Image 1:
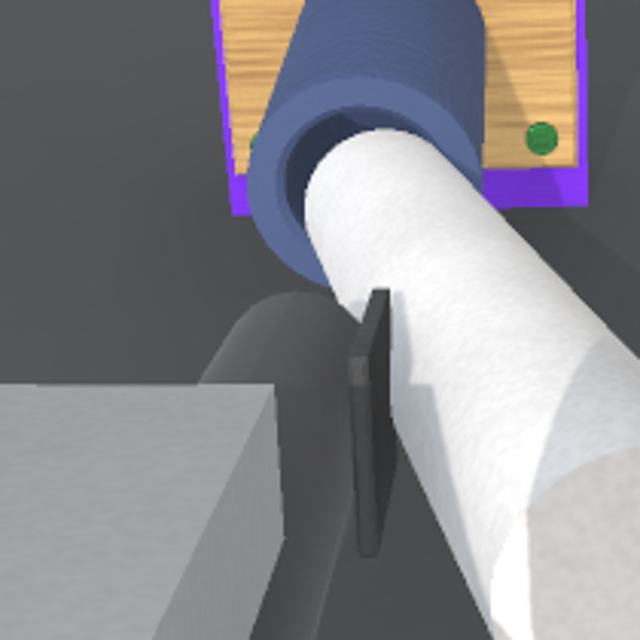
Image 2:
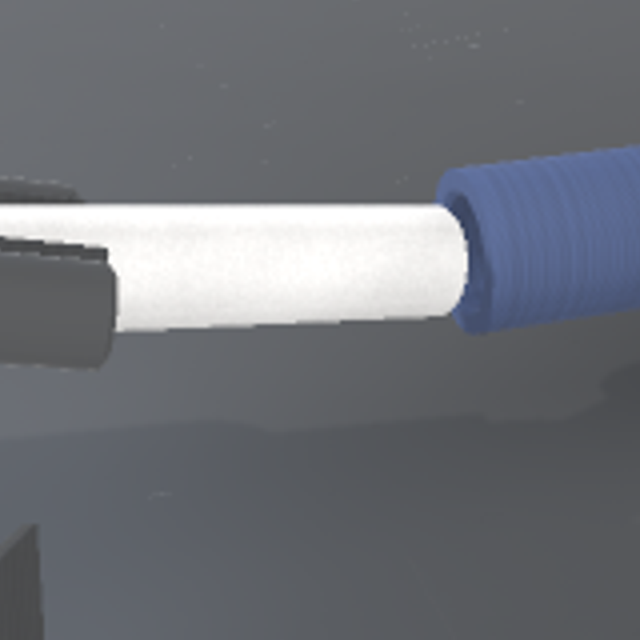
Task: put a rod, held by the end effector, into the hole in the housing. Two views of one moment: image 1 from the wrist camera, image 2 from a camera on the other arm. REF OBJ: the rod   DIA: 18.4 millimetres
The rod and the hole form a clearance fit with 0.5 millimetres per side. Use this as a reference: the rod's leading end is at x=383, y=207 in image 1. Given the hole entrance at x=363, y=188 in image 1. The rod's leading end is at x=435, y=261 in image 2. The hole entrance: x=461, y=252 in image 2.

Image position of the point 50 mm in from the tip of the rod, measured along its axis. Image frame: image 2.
x=158, y=267
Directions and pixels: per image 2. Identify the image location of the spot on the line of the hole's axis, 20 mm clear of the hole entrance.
x=348, y=268
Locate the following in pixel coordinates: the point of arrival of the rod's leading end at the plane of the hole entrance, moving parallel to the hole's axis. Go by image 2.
x=467, y=256
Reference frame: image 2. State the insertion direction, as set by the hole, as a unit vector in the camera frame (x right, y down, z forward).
[0.95, -0.15, 0.26]
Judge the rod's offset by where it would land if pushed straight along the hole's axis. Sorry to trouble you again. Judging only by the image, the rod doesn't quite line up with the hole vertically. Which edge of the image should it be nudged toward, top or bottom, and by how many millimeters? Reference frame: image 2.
Top, 0.8 mm
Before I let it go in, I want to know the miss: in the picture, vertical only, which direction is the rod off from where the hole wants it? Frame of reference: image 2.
Down
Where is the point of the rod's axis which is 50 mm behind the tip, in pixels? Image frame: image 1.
x=469, y=336
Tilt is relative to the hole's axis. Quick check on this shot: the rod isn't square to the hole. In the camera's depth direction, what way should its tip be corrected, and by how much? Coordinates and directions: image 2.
Toward the camera, 16°
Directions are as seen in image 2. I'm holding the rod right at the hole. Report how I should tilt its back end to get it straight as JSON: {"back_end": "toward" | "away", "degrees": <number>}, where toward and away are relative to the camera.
{"back_end": "away", "degrees": 16}
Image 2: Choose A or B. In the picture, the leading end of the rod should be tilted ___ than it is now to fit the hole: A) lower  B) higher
B
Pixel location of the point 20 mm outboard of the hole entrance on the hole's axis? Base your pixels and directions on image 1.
x=349, y=265
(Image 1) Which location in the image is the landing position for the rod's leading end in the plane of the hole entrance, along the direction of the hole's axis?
x=386, y=187
